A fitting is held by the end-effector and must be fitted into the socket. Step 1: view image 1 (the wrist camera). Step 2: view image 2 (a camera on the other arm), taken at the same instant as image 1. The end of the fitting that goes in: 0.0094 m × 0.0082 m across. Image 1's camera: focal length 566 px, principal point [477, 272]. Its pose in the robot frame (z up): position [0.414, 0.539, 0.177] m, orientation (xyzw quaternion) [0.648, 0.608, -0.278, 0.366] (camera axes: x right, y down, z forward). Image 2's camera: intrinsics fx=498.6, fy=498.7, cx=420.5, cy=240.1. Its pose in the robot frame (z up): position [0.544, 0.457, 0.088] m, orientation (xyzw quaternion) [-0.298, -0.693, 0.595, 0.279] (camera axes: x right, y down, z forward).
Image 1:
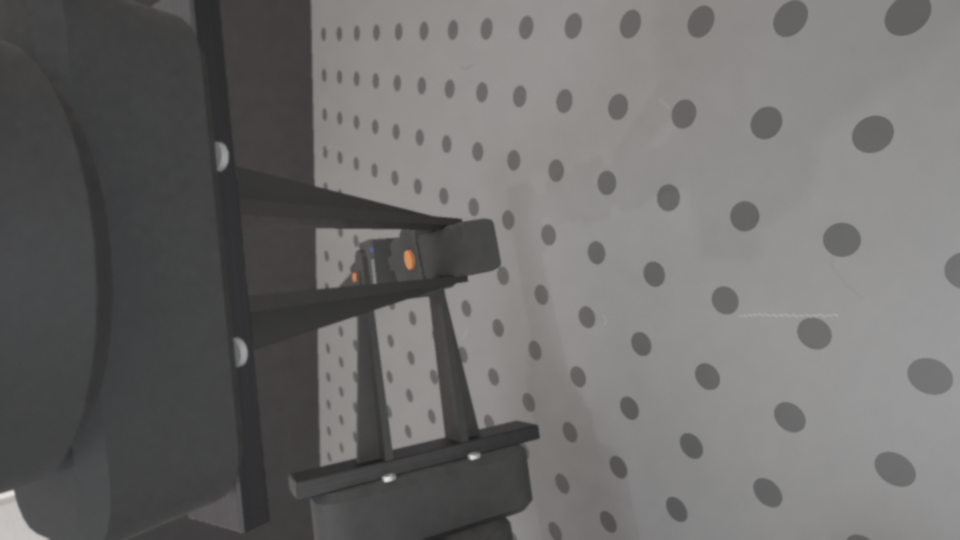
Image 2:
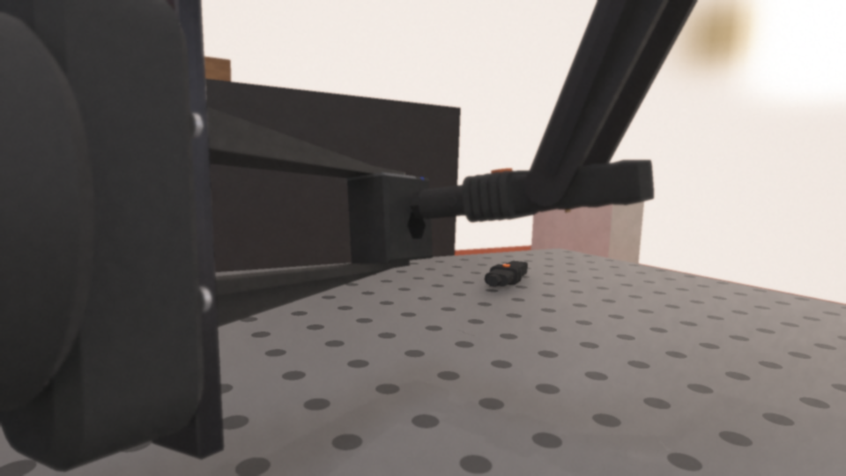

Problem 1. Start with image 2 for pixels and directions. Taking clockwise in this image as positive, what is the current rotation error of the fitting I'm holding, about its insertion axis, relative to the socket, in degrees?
-5.5°
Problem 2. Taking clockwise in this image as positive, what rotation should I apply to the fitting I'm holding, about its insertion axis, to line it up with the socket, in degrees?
+5.5°
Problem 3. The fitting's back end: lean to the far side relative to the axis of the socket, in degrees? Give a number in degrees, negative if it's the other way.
-1.0
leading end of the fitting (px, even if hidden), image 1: [398, 262]
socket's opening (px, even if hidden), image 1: [413, 260]
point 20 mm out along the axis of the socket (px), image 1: [433, 255]
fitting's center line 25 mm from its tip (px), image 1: [422, 257]
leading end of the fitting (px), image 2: [418, 205]
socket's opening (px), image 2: [416, 225]
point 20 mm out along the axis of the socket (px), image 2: [469, 221]
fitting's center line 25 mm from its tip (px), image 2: [485, 197]
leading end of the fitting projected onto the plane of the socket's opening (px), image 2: [414, 205]
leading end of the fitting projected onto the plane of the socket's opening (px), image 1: [397, 262]
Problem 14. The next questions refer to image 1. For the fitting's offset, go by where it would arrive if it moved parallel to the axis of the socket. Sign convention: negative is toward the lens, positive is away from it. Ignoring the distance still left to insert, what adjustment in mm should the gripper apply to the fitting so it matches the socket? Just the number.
6.5
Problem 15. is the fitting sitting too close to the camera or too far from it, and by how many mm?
too close to the camera, 6.5 mm
